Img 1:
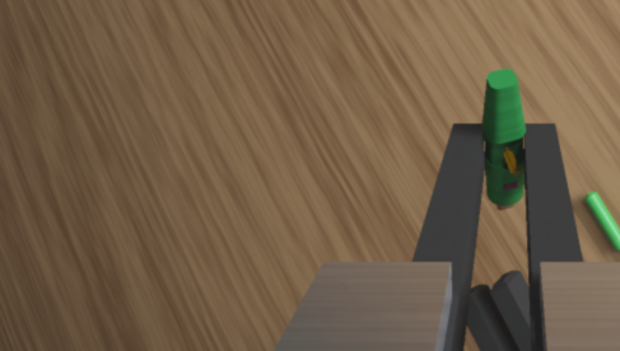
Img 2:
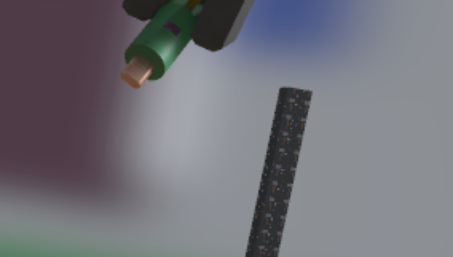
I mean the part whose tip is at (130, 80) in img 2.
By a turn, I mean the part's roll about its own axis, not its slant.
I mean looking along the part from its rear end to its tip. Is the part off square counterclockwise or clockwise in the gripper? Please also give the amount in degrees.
18° counterclockwise
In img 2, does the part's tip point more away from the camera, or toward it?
Toward
